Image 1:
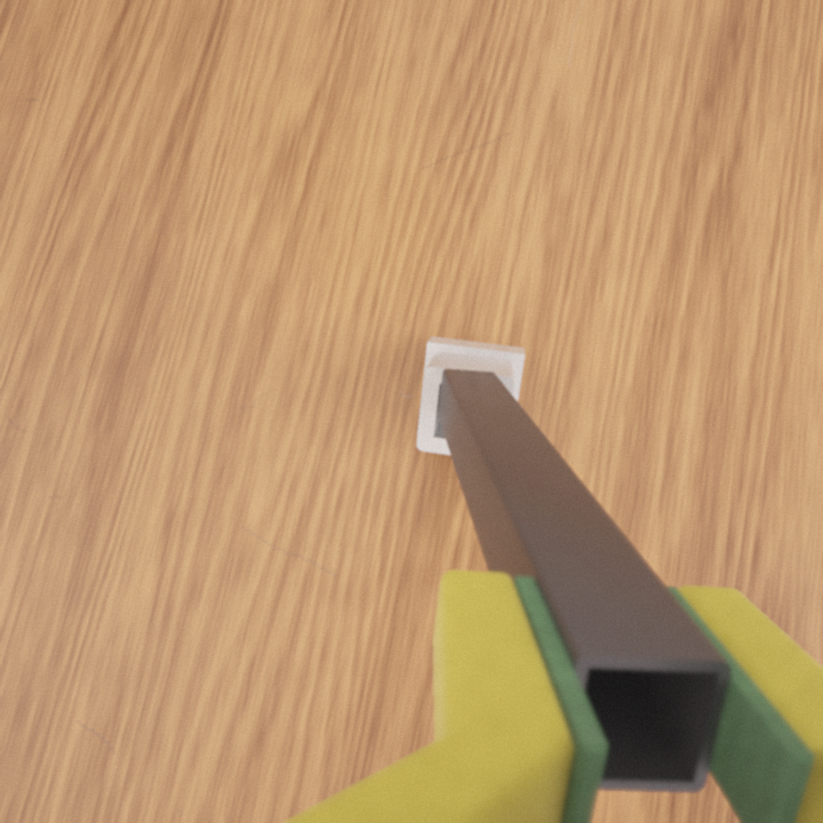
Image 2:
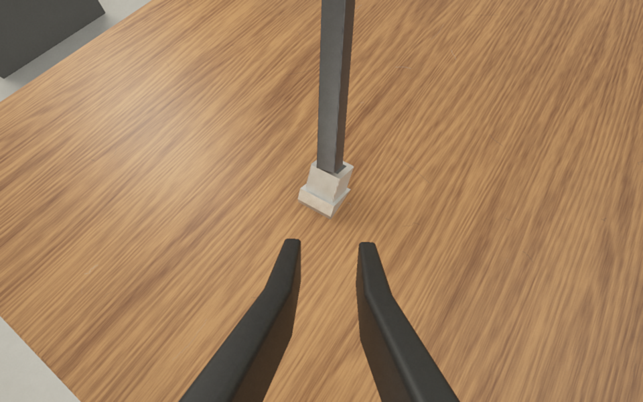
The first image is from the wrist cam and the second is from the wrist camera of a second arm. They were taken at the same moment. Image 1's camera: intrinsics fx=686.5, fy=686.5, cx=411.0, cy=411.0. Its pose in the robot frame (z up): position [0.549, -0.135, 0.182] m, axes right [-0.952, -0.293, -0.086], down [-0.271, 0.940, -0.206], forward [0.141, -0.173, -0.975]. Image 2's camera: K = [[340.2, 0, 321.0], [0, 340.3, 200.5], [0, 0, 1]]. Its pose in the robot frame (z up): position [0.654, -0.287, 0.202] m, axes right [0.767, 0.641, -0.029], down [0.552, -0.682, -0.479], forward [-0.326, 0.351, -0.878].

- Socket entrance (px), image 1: (464, 414)
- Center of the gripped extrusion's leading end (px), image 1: (466, 396)
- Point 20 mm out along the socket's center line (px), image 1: (458, 436)
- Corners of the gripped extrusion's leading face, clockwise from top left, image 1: (442, 368), (496, 371), (490, 423), (437, 420)
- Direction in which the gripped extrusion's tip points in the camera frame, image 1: [-0.05, -0.26, 0.96]
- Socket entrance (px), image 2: (332, 165)
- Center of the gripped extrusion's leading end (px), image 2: (329, 166)
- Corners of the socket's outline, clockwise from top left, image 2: (318, 164), (328, 157), (346, 166), (337, 174)
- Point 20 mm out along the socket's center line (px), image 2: (339, 142)
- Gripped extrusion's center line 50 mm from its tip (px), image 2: (333, 98)
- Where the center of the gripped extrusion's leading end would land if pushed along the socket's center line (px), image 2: (329, 168)
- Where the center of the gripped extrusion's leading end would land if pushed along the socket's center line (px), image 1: (467, 394)
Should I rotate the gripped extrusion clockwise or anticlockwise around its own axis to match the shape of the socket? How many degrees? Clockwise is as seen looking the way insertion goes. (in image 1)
Clockwise, 1°
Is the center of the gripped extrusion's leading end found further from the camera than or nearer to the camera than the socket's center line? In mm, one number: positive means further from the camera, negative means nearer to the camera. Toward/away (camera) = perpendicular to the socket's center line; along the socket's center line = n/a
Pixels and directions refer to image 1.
-6
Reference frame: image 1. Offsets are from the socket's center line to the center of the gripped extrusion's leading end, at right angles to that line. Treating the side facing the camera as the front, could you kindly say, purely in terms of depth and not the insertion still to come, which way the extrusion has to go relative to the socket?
Toward the back
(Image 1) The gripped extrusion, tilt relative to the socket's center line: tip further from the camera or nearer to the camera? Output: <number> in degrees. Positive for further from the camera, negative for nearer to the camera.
4
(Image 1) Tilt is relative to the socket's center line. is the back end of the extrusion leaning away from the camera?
no
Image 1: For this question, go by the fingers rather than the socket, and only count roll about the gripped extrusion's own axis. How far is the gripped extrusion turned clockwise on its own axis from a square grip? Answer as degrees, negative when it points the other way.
-1
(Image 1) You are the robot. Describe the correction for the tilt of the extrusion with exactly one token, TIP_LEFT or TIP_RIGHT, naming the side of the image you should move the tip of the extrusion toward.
TIP_RIGHT
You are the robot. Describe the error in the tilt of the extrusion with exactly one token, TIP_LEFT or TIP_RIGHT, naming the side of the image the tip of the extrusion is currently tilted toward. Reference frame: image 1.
TIP_LEFT
